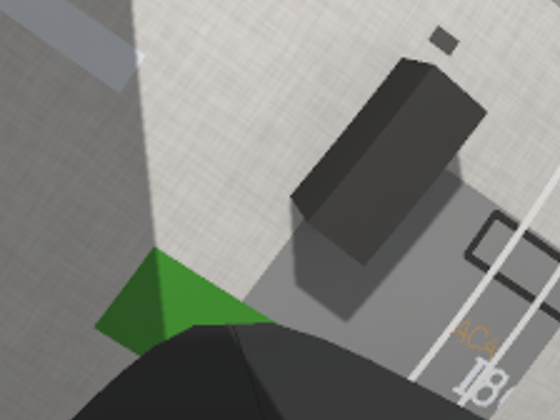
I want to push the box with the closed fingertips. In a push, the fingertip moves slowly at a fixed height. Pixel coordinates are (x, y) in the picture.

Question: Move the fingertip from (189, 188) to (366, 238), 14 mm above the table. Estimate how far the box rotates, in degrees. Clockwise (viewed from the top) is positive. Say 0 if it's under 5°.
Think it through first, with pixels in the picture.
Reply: In the picture, it goes mostly right.
The center of mass is at (385, 157).
The push's line passes below the center of mass.
Pushing right, below the center of mass, turns it counterclockwise.
Answer: -47
